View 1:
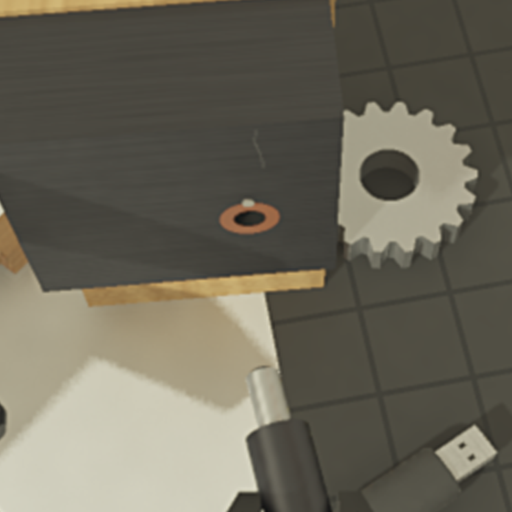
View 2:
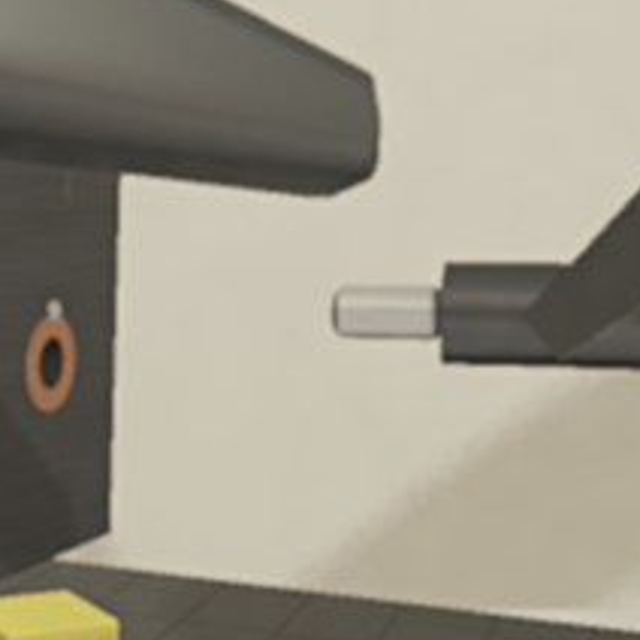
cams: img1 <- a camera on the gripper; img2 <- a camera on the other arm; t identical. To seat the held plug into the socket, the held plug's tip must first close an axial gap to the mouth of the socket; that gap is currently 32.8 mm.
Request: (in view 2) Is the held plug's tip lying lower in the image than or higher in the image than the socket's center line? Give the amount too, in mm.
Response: 7.9 mm higher

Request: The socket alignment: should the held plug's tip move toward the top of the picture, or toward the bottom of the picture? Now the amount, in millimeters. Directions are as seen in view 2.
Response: 7.9 mm down

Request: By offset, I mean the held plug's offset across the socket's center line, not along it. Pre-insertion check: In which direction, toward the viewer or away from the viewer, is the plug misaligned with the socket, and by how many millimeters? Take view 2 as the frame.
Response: Toward the viewer, 1.0 mm

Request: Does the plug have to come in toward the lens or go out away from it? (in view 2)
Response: out

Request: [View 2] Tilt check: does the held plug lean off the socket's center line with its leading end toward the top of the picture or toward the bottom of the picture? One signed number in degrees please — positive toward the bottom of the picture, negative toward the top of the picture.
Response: +3

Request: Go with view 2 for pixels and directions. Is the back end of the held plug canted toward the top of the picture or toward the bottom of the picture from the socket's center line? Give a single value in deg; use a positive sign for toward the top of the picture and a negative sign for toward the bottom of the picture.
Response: +3

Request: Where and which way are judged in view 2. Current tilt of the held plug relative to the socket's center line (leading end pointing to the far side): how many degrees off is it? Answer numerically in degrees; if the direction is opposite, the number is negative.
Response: -9

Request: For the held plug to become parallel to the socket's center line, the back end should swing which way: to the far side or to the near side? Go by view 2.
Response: near side

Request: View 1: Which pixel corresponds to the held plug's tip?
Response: [261, 371]

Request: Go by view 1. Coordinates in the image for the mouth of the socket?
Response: [249, 218]

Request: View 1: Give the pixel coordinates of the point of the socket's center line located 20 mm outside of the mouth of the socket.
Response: [257, 319]

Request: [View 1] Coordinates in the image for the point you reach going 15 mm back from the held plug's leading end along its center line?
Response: [283, 456]

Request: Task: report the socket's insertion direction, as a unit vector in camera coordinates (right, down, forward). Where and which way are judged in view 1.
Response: [-0.09, -0.92, 0.39]

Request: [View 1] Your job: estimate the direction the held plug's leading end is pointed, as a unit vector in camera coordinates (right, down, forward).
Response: [-0.24, -0.88, 0.42]

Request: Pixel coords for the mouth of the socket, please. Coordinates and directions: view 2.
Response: [51, 363]

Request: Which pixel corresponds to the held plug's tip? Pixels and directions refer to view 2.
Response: [334, 311]

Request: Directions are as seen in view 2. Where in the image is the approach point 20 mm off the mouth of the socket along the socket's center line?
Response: [216, 378]

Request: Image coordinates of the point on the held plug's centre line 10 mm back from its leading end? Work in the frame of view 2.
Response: [433, 313]

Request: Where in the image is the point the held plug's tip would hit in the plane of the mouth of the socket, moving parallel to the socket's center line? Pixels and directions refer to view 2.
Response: [52, 291]

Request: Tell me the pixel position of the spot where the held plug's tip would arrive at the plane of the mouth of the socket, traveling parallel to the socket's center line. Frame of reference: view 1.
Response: [246, 195]
